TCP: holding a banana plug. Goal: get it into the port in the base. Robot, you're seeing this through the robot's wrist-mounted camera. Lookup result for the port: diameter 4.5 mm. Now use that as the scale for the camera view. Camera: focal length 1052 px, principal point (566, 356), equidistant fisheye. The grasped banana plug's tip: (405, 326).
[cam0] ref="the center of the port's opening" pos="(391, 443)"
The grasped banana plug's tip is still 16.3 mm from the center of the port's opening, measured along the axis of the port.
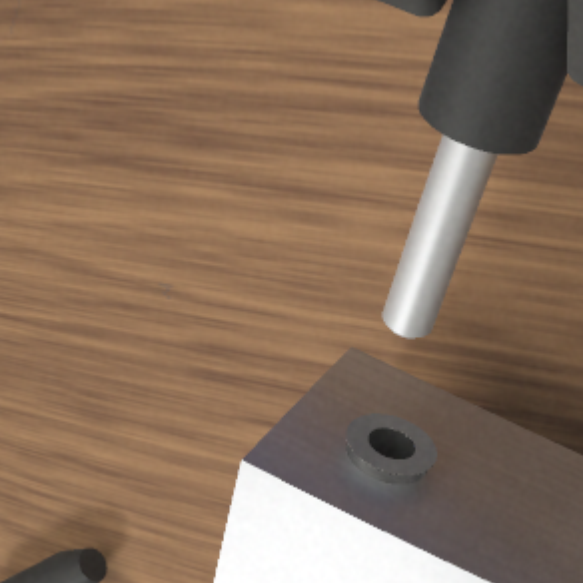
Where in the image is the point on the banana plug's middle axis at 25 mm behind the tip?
(513, 28)

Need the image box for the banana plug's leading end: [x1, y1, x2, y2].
[387, 314, 423, 338]

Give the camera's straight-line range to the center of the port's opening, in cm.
9.5 cm

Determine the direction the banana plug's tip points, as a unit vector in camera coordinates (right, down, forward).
[-0.35, 0.75, 0.56]

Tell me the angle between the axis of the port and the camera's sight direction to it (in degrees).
54°

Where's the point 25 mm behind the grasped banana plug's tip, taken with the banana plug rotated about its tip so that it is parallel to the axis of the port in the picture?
(516, 18)

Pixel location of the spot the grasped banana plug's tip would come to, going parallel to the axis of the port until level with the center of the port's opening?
(352, 485)

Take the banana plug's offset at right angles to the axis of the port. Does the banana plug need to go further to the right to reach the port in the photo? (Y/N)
Y

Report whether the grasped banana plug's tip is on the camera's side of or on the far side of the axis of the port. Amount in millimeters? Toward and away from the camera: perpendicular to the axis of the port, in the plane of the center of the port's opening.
Camera's side, 7.5 mm

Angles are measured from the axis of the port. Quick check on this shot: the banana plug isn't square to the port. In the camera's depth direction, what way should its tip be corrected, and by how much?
Toward the camera, 6°

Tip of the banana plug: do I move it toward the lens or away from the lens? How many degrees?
Toward the lens, 6°
